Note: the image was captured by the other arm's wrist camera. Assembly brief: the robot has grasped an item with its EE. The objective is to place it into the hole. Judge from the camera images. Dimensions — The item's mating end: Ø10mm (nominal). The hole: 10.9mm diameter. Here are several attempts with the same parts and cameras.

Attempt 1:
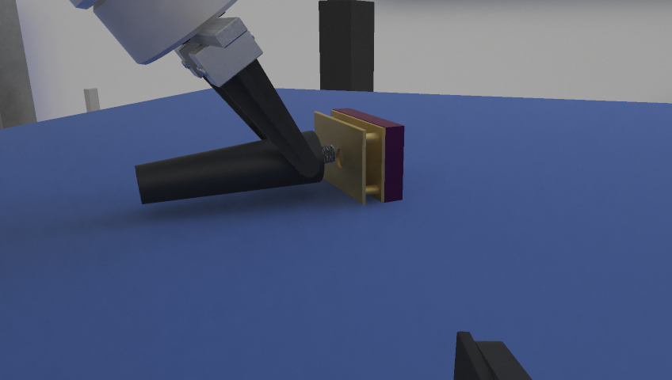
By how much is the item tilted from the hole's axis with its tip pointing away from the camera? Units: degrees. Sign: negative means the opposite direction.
-1
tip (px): (332, 153)
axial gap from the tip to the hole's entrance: 3 mm

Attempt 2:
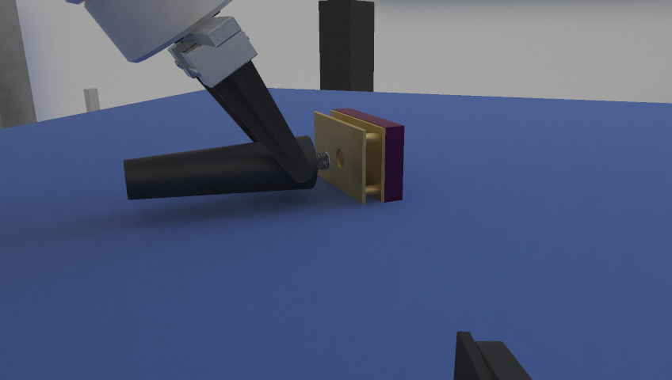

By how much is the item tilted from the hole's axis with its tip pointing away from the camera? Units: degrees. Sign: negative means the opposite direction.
-1
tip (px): (327, 160)
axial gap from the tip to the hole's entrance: 8 mm
